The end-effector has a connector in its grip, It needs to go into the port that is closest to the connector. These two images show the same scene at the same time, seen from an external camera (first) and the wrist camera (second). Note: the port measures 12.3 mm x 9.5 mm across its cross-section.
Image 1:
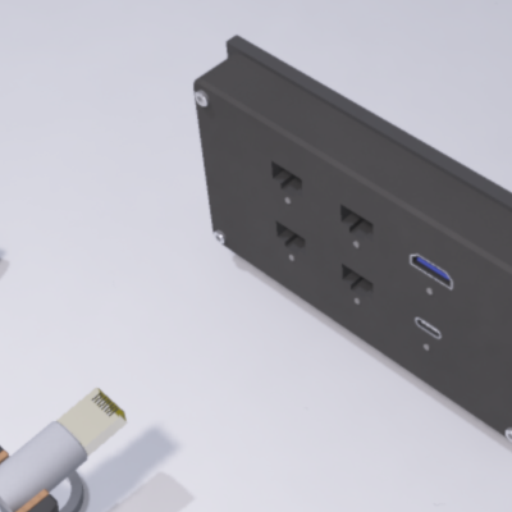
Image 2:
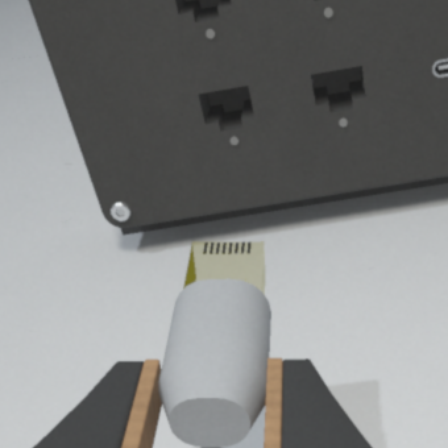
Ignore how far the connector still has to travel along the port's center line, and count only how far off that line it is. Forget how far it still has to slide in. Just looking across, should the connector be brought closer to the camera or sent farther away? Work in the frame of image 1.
farther away
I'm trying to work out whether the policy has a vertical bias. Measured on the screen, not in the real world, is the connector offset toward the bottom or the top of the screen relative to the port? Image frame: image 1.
Bottom
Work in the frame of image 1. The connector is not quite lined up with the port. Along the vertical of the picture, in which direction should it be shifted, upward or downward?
Upward
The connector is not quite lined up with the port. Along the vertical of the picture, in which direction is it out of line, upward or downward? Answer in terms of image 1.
Downward
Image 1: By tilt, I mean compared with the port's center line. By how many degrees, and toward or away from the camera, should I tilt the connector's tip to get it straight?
3.8 degrees, away from the camera.
